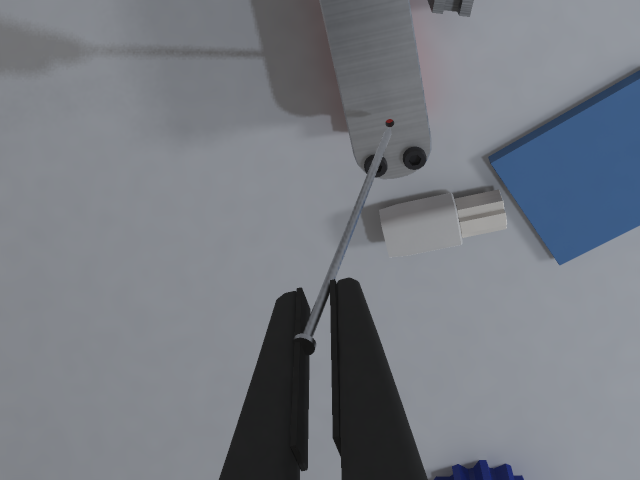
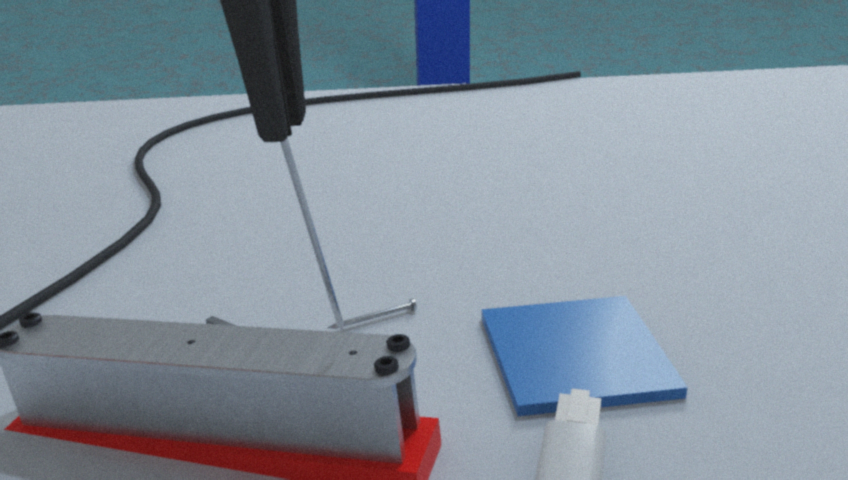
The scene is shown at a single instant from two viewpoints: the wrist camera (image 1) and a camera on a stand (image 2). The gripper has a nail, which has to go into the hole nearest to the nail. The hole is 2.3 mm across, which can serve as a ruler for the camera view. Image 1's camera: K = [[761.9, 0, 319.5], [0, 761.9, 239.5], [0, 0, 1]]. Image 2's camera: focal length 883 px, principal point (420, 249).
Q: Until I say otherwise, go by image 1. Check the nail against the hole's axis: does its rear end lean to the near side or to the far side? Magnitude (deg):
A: far side, 1 degree
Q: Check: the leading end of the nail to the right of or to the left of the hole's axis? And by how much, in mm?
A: left, 0.1 mm
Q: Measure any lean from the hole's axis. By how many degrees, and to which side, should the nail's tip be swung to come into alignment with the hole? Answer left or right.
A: 16 degrees, left
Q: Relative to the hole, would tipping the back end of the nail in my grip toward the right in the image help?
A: Yes
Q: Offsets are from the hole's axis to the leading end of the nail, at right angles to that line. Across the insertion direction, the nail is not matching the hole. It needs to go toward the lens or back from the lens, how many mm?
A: Back from the lens, 1.9 mm.
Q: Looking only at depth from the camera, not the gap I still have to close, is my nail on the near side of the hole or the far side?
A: It's on the near side.
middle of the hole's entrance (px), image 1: (389, 123)
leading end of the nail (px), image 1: (390, 127)
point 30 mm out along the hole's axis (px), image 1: (399, 178)
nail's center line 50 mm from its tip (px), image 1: (342, 246)
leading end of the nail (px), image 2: (342, 330)
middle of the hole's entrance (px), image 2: (352, 352)
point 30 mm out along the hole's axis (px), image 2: (336, 248)
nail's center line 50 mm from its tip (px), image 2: (294, 174)
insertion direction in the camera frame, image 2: [0.10, 0.89, 0.44]
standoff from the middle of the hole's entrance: 6.6 mm
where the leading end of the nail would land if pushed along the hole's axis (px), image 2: (345, 352)
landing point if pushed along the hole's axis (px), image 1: (388, 116)
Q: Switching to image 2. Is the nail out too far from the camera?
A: Yes
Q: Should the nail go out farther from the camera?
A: No
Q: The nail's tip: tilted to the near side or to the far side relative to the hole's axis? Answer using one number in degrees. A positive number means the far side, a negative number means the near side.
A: +15
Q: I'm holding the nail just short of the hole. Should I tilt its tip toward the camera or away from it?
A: Toward the camera.
